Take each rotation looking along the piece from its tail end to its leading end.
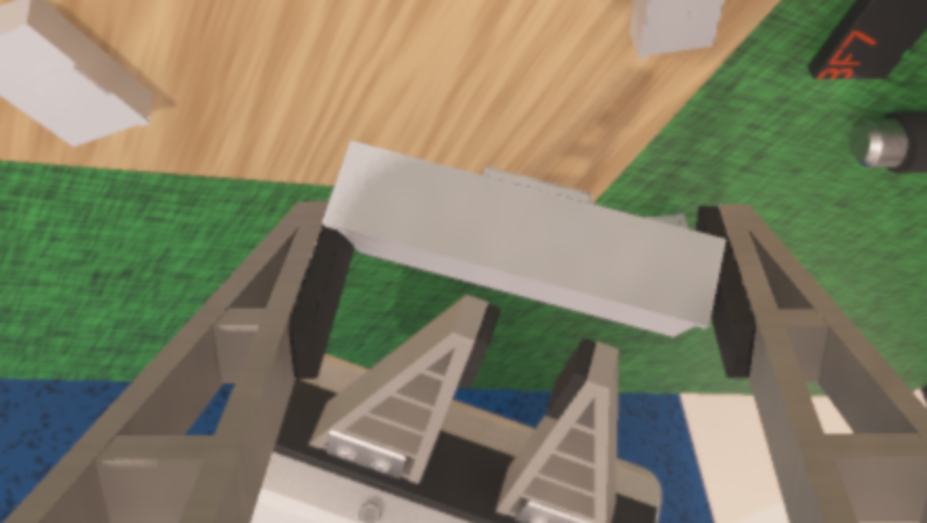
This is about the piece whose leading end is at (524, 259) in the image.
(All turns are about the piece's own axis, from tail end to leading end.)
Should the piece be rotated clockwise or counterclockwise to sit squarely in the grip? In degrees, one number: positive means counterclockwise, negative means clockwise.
15
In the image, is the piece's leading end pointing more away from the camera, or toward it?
away
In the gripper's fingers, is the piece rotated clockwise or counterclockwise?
clockwise
